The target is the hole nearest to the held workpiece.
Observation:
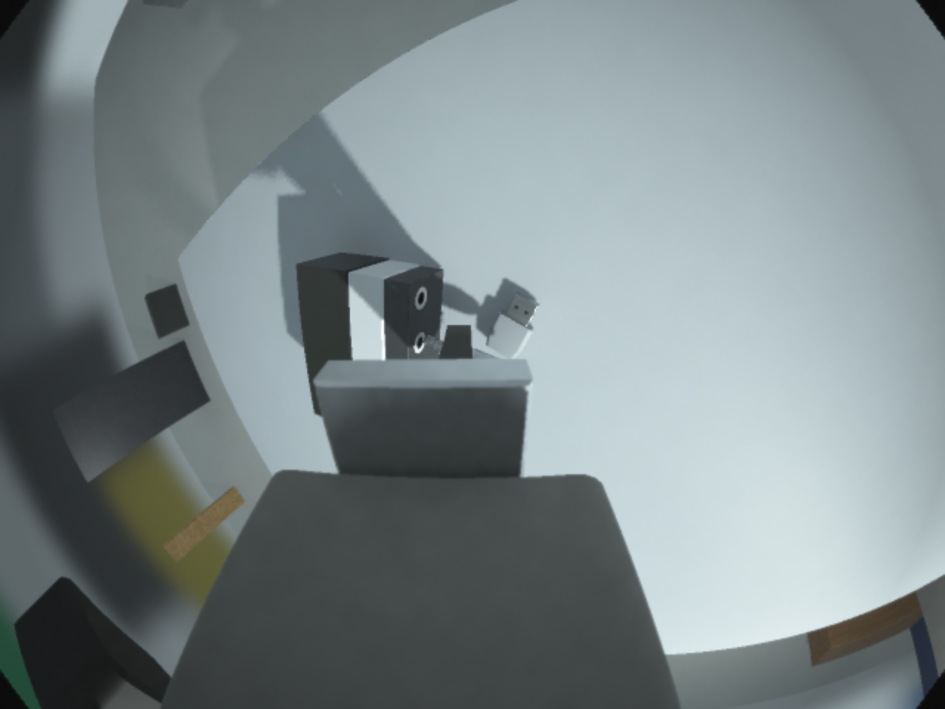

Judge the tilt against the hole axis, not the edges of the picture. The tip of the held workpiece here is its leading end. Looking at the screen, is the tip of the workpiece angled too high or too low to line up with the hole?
Too high
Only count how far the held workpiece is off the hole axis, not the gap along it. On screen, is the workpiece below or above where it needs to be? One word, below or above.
above
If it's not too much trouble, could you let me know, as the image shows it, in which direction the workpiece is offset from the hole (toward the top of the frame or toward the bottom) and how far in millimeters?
Toward the top of the frame, 2.0 mm
